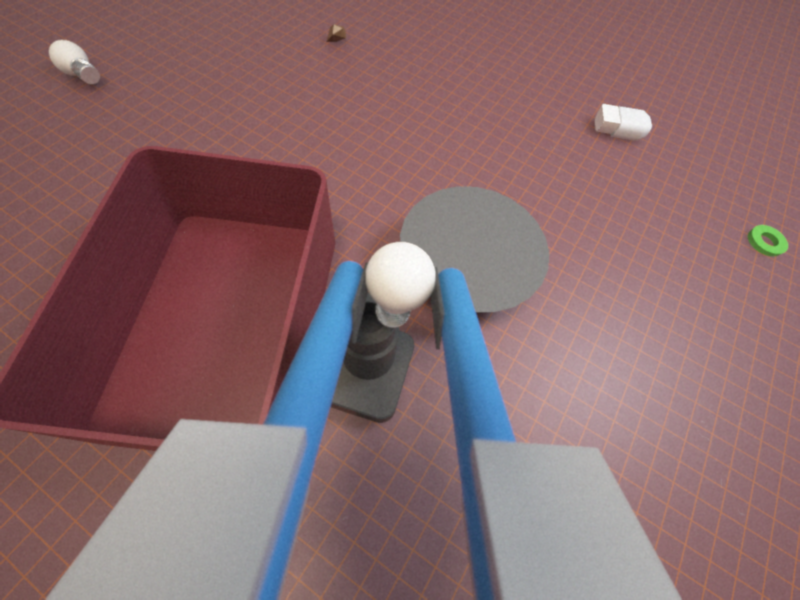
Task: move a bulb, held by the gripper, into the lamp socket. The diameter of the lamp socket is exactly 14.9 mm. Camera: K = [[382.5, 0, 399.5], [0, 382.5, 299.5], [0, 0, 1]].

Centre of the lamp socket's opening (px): [368, 317]
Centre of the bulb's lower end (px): [392, 312]
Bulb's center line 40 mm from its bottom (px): [404, 260]
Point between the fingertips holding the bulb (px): [400, 279]
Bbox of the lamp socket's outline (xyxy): [350, 301, 385, 333]
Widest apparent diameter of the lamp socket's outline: 35 px
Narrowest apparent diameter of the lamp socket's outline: 32 px
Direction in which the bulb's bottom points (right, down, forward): [-0.11, 0.44, 0.89]
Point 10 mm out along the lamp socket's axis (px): [368, 307]
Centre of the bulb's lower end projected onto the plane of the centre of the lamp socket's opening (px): [391, 320]
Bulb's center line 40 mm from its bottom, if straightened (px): [399, 260]
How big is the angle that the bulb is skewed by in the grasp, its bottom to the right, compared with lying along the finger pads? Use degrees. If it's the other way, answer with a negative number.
-4
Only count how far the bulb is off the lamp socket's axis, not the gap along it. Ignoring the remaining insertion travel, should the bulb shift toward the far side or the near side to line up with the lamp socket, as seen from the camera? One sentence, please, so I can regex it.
It should shift toward the far side.
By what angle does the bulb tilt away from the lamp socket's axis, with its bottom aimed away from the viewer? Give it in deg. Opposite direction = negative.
0
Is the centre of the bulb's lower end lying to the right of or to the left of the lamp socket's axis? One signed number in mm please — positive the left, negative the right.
-10.2
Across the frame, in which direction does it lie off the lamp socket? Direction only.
right
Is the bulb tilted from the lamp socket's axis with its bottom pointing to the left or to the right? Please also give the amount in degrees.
Left, 2°
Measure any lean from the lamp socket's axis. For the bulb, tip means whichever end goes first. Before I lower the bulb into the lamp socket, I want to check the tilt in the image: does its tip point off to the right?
No
